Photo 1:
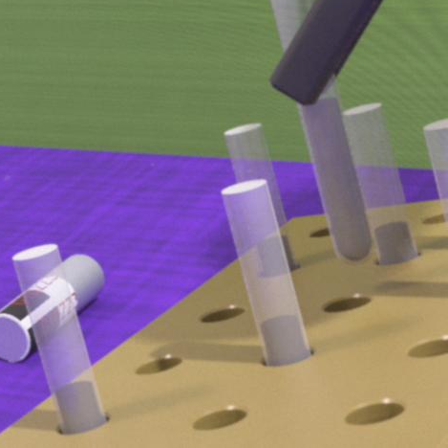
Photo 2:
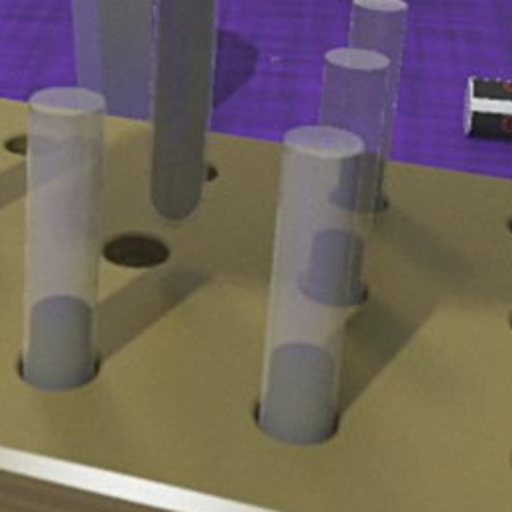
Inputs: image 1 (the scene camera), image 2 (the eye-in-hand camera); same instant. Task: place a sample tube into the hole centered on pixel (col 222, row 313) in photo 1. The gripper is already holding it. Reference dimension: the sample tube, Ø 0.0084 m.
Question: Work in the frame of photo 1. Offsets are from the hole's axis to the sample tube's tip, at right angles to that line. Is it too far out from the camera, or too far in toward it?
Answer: Too far in toward the camera, 10 mm.
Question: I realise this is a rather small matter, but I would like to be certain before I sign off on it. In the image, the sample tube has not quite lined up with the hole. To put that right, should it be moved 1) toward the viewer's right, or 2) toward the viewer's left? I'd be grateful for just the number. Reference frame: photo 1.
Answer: 2
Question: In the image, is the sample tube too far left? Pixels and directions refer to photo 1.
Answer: No
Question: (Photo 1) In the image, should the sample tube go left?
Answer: Yes
